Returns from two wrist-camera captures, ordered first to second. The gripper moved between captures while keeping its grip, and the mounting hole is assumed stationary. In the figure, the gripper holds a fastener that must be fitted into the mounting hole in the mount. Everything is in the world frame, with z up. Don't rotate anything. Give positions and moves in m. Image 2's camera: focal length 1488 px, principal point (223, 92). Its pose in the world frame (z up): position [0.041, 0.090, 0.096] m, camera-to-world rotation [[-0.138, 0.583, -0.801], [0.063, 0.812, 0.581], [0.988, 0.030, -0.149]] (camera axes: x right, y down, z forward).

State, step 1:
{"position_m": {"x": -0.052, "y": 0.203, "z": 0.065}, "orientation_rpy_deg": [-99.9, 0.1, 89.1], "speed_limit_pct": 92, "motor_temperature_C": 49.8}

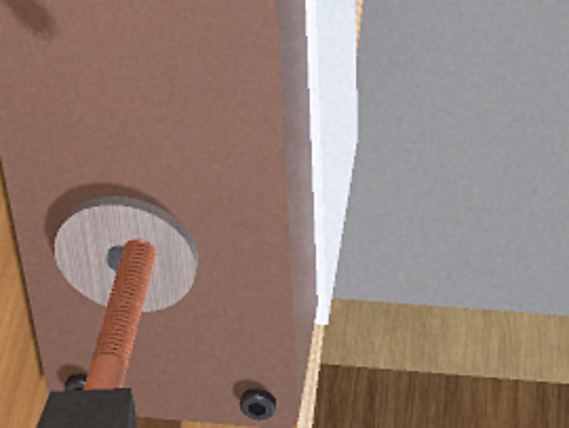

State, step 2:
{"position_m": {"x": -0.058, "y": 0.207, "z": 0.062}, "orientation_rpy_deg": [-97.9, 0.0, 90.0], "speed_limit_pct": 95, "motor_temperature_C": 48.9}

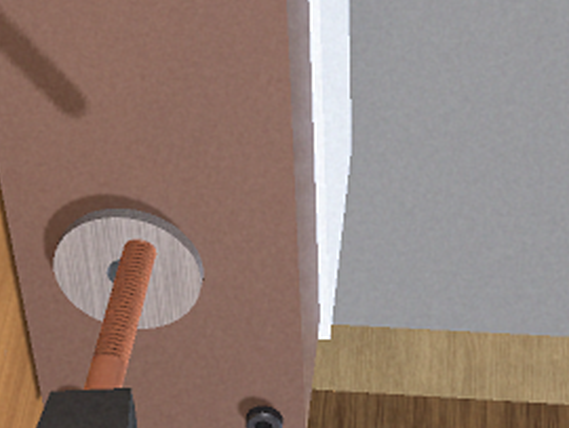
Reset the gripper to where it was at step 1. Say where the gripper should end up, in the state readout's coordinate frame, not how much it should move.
{"x": -0.052, "y": 0.203, "z": 0.065}
